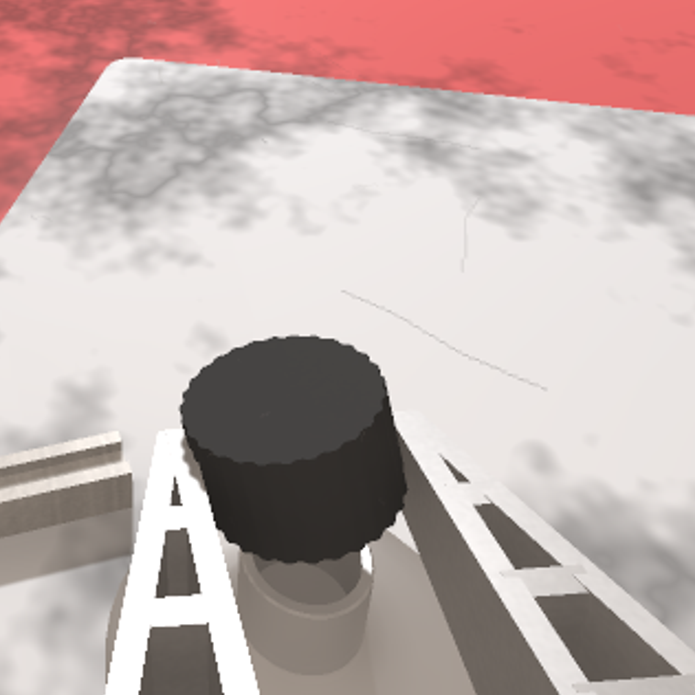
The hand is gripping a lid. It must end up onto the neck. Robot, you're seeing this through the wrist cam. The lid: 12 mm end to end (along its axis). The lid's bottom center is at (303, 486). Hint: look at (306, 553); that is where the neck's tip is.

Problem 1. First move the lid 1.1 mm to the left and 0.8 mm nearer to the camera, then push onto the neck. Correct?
No. That move goes the wrong way. Tilt the lid's rear end 16° to the right and 9° nearer to the camera, pivoting on its bottom. Shift the lid 1.1 mm to the right and 0.8 mm nearer to the camera. Then slide it straight on.
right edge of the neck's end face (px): (374, 569)
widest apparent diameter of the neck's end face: 141 px
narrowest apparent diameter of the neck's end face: 113 px
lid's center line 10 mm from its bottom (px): (283, 410)
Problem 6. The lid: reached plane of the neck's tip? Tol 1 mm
no
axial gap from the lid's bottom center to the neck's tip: 10.3 mm
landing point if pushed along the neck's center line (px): (297, 544)
